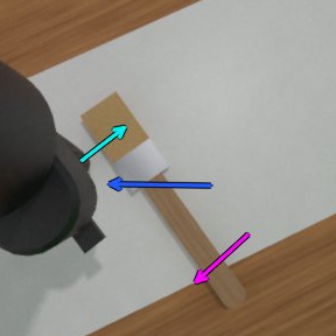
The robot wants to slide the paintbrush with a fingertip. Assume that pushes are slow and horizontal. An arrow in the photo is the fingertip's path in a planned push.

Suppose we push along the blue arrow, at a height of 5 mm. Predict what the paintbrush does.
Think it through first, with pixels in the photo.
The push goes from [210, 185] to [110, 184].
In the photo, it goes mostly left.
The center of mass is at [157, 186].
The push's line passes through the center of mass.
Pushing left, through the center of mass, slides it with almost no turn.
Answer: It slides along with almost no turn.
